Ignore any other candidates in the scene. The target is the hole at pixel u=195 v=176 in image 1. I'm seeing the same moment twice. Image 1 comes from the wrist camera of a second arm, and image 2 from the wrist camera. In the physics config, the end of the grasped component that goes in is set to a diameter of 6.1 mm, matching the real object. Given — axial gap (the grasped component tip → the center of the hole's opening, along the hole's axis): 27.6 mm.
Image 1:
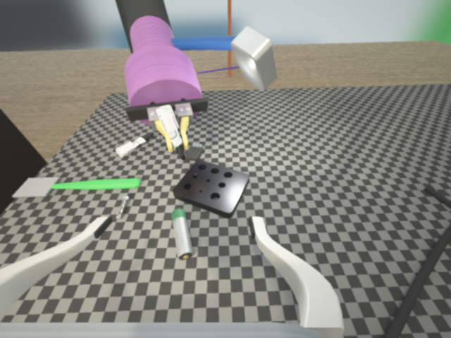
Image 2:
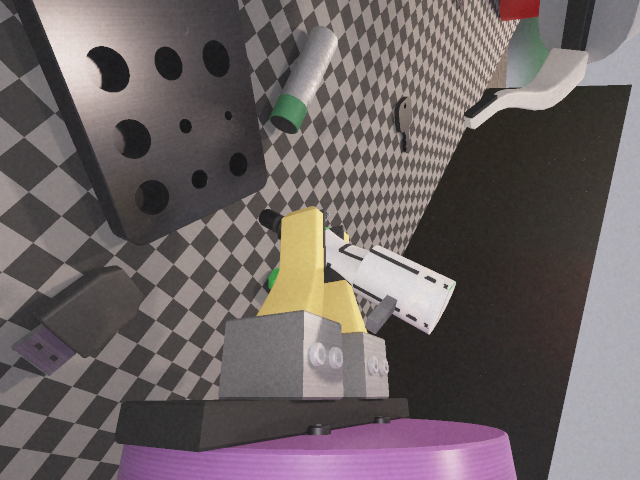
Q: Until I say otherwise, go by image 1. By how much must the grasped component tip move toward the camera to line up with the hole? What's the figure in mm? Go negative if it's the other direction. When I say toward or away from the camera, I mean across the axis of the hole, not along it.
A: 5
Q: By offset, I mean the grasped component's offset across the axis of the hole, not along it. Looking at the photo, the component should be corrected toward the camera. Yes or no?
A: Yes
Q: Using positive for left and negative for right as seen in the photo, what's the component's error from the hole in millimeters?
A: +9 mm
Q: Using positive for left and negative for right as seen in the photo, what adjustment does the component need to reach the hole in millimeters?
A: -9 mm
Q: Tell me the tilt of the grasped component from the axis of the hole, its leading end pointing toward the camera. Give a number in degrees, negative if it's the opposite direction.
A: 8.4
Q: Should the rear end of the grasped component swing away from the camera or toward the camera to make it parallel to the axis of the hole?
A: Toward
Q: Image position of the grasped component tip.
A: (183, 159)
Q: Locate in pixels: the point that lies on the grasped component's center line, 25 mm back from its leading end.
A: (176, 140)
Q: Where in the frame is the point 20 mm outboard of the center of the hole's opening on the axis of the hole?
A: (193, 164)
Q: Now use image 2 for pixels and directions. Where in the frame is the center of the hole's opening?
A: (200, 179)
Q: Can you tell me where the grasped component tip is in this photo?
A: (264, 216)
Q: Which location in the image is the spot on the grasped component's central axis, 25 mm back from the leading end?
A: (324, 247)
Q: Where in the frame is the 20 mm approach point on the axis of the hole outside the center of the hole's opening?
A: (237, 186)
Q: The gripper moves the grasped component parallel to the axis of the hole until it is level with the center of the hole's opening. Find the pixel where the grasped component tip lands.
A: (212, 203)
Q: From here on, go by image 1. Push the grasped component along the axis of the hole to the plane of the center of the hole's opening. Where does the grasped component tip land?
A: (187, 175)
